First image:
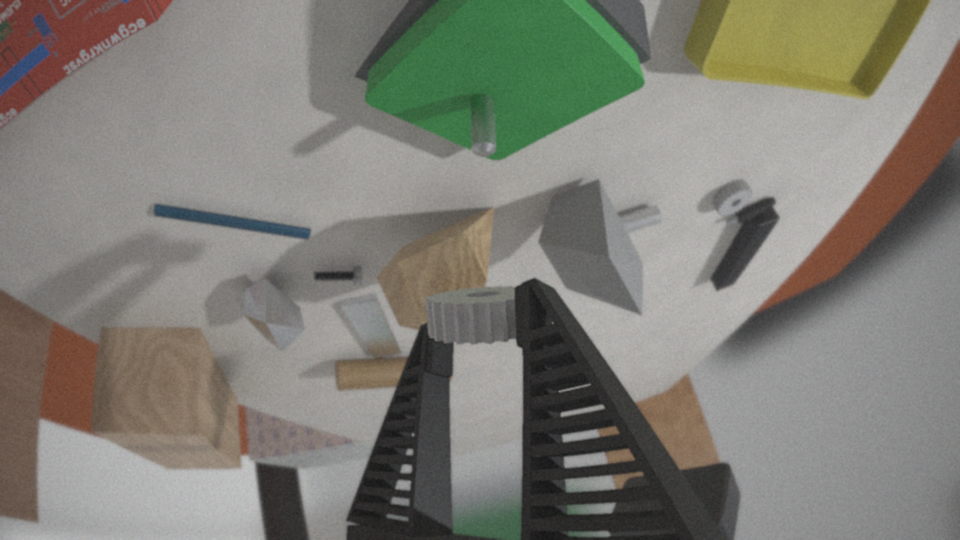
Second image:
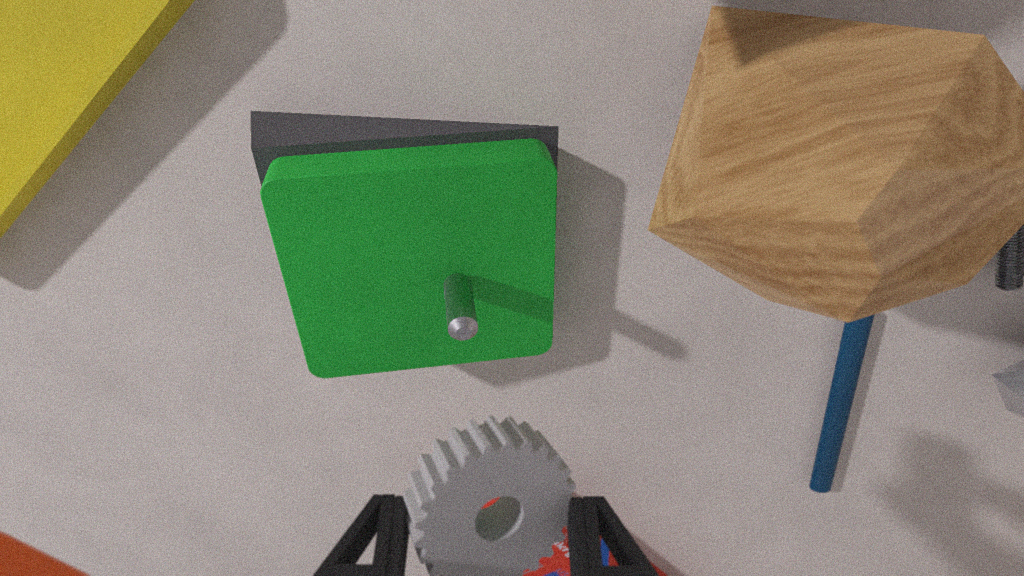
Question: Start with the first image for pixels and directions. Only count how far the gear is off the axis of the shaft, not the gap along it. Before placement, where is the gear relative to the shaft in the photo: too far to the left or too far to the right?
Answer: It's too far to the left.
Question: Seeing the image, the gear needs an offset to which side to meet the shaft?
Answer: The right
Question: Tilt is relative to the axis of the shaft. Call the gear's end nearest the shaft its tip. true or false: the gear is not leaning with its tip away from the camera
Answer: true
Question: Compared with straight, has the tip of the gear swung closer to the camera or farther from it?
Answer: closer
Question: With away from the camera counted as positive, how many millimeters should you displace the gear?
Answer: 2 mm
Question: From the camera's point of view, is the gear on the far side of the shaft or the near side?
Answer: The near side
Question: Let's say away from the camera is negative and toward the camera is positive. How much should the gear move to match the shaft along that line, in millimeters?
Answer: -2 mm
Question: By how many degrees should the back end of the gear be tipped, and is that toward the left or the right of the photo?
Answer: 2°, toward the left.
